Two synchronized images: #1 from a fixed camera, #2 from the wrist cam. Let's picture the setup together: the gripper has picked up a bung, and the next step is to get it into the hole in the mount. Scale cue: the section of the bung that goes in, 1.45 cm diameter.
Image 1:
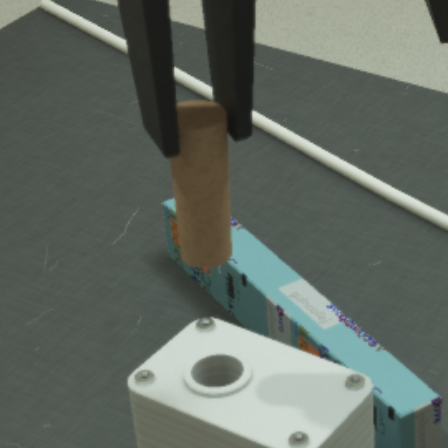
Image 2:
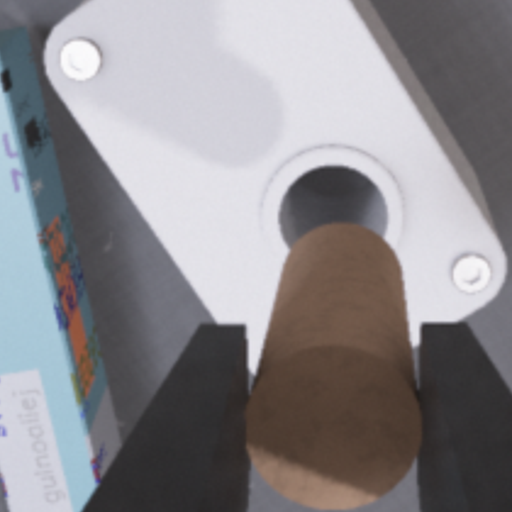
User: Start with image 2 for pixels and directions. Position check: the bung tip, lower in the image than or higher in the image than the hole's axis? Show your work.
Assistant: Tip at (342, 282), hole at (333, 218)
Gap along the axis ≈ 44.7 mm
Pushed straight in, it lands at (340, 186)
Its miss has a component of 32.3 px up in the image
Scale that way ≈ 7.08 px/mm
Offset = 32.3 / 7.08 = 4.6 mm
So: higher

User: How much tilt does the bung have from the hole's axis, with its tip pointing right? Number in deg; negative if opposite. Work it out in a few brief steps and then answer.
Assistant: Tip at (342, 282)
30 mm back along its center line: (336, 377)
If it were straight, that would be at (344, 377)
The difference has a component of 8.0 px left
At about 10.68 px/mm, that's 8.0 / 10.68 = 0.7 mm
Its back end leans asin(0.7 / 30) = 1° that way, so its tip points right
So: 1
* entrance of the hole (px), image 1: (217, 370)
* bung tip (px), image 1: (206, 253)
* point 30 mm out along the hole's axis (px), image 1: (208, 287)
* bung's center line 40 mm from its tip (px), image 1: (196, 123)
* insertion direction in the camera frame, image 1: [-0.03, 0.80, 0.60]
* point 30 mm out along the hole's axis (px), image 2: (333, 282)
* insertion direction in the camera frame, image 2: [0.02, -0.36, 0.93]
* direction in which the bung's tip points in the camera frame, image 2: [0.04, -0.36, 0.93]
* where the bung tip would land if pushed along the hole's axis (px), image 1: (220, 380)
